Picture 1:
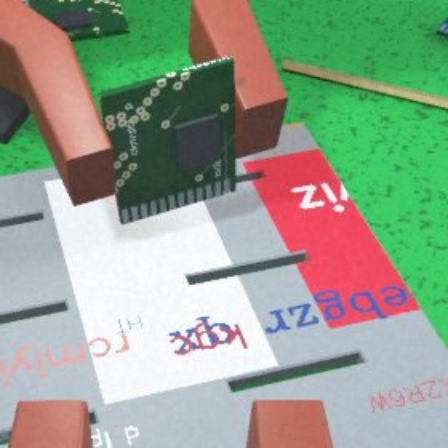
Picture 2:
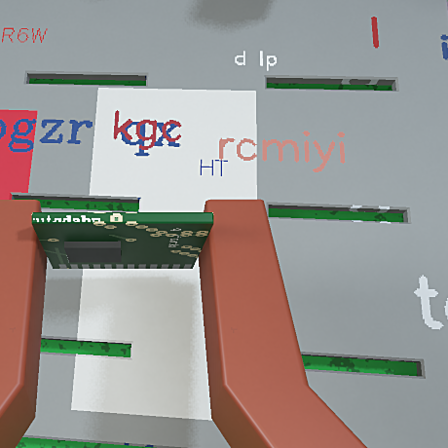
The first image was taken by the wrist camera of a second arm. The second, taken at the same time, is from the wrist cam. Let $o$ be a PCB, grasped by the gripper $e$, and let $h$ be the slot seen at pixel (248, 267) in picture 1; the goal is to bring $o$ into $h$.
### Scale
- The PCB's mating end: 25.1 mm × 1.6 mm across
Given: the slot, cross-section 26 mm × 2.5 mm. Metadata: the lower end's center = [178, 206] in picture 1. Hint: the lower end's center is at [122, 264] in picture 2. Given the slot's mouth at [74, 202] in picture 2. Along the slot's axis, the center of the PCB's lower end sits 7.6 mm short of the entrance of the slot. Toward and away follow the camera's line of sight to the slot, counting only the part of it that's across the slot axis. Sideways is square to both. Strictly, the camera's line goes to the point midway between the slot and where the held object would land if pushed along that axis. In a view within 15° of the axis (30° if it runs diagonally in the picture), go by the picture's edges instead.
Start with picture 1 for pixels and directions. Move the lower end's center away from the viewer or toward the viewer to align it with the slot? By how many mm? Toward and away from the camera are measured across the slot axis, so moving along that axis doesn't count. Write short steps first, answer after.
Picture 1: lower end at [178, 206], slot at [248, 267]
Picture 2: lower end at [122, 264], slot at [74, 202]
Let g be the gap along the axis, d the offset away from picture 1's camera, and s the offset to the right in picture 1
s ≈ -15.0 mm
In picture 1 it looks 11.3 mm out along the axis: 0.71 g + 0.7 d + 0.04 s = 11.3
In picture 2 it looks -13.8 mm out along the axis: 0.33 g - 0.63 d + 0.7 s = -13.8
Solving: g = 7.6 mm, d = 9.2 mm
Answer: 9.2 mm toward

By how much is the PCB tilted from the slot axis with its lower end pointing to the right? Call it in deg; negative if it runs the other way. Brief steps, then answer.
Lower end at [178, 206]
30 mm back along its center line: [166, 78]
If it were straight, that would be at [178, 75]
The difference has a component of 11.4 px to the left
At about 5.63 px/mm, that's 11.4 / 5.63 = 2.0 mm
Its back end leans asin(2.0 / 30) = 4° that way, so its lower end points to the right
Answer: 4

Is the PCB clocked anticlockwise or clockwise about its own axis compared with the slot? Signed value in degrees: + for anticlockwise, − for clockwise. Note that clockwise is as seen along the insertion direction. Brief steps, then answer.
Across its lower end, its midline runs from [120, 223] to [234, 189]
Matched to the slot, that would run from [119, 220] to [236, 191]
So it's rolled about 4° anticlockwise
Answer: 4

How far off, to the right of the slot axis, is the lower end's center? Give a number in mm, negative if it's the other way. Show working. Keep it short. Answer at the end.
Lower end at [178, 206], slot at [248, 267]
Gap along the axis ≈ 7.6 mm
Pushed straight in, it lands at [178, 233]
Its miss has a component of 71.6 px to the left
Scale that way ≈ 4.77 px/mm
Offset = 71.6 / 4.77 = 15.0 mm
Answer: -15.0

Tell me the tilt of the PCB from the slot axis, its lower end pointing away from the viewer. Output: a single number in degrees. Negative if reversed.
1

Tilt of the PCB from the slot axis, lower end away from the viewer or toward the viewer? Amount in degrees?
1 degree away
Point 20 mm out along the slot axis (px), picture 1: [255, 190]
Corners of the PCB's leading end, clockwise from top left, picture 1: [119, 220], [233, 187], [236, 191], [121, 225]
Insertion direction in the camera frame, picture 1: [0.02, 0.62, 0.78]
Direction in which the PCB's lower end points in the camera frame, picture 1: [0.09, 0.60, 0.79]
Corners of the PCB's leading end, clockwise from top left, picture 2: [53, 260], [192, 260], [192, 269], [53, 269]
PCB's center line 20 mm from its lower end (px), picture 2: [122, 236]
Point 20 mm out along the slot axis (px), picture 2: [58, 167]
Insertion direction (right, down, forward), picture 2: [0.09, 0.35, 0.93]
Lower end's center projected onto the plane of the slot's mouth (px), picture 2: [125, 273]

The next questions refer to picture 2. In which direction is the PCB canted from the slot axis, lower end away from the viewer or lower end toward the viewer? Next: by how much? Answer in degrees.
2 degrees away

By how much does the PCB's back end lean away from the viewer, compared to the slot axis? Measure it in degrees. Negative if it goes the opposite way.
-2
